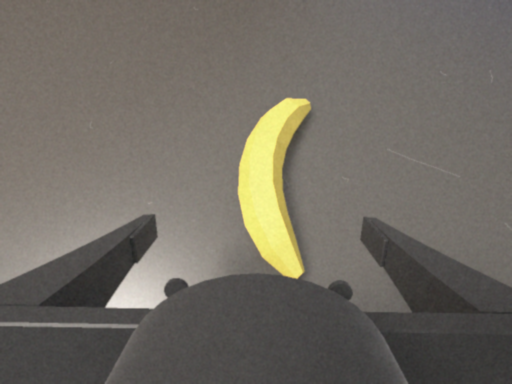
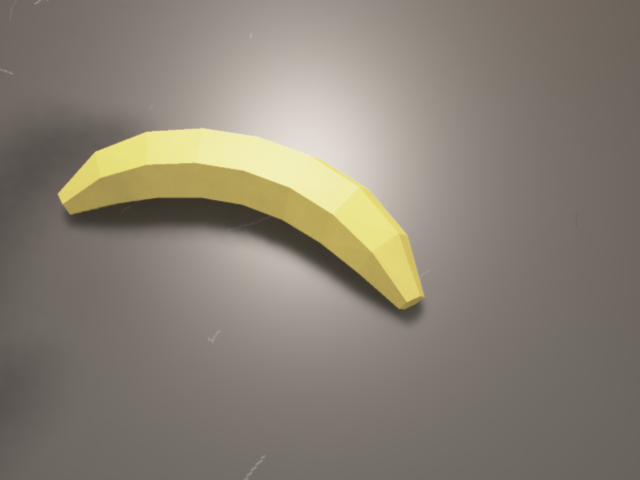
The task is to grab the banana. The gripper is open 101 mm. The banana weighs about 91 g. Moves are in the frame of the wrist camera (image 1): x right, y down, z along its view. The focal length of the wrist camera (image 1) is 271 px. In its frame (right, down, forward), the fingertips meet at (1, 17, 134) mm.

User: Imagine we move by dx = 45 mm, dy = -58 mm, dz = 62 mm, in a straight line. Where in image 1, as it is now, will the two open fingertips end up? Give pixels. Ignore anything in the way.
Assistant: (250, 134) and (391, 136)

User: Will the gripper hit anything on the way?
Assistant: No.

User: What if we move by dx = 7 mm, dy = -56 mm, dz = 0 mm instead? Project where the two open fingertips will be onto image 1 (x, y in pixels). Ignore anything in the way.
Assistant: (170, 112) and (375, 114)

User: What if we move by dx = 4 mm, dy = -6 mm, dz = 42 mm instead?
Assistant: (187, 208) and (343, 209)

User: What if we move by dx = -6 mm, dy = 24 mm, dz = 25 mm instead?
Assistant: (161, 260) and (334, 263)

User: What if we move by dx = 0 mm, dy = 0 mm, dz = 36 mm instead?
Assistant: (177, 218) and (339, 220)

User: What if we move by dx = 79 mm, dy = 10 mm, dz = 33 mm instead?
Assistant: (303, 234) and (468, 236)

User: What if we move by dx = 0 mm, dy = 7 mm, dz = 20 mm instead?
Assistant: (170, 234) and (347, 236)

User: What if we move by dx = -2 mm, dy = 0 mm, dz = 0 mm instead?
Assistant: (152, 225) and (356, 228)

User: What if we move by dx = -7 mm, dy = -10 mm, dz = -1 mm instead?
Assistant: (141, 205) and (347, 208)
